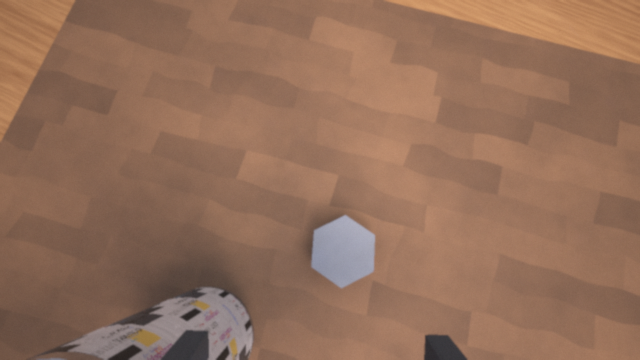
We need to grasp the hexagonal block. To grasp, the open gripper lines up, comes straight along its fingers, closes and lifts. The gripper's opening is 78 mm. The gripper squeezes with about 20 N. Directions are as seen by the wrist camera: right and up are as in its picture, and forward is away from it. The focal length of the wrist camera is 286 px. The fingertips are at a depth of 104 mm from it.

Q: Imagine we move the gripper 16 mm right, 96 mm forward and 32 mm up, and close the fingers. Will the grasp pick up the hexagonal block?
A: No

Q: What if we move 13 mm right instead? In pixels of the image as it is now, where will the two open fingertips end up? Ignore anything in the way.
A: (244, 344) and (460, 348)

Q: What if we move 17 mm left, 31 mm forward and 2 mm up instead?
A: (197, 302) and (363, 305)
